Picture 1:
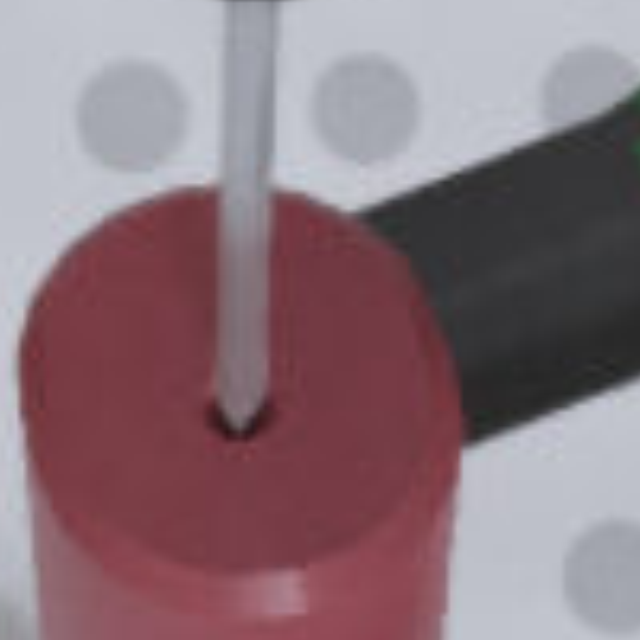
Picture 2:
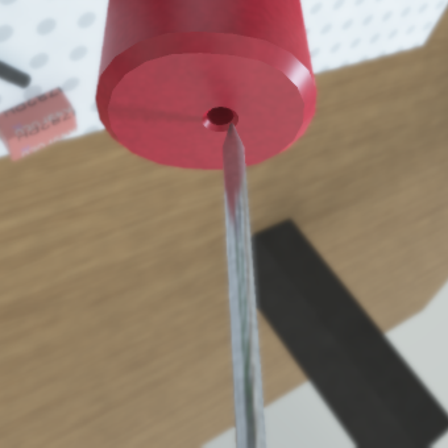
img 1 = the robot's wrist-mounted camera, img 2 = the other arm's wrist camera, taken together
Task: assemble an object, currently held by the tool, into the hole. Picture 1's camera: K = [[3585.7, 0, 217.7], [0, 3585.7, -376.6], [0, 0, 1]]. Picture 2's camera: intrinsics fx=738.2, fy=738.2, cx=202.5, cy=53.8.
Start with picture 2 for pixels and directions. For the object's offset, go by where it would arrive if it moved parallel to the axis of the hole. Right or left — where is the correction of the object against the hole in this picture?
Left

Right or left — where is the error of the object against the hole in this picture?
Right
